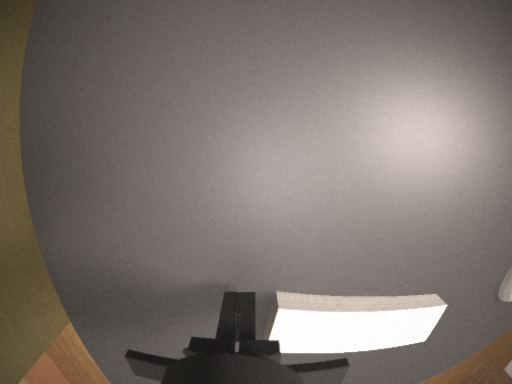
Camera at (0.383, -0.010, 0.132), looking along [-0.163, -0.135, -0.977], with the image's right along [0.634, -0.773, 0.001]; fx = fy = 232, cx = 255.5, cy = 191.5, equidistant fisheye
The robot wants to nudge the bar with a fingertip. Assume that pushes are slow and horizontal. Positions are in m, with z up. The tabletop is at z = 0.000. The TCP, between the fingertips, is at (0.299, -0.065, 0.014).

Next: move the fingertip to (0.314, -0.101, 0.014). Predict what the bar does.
It slides along with almost no turn.

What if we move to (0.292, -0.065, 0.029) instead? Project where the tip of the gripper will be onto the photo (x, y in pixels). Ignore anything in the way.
(232, 327)

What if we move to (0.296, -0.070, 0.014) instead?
(243, 312)

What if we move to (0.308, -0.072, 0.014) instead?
(256, 303)
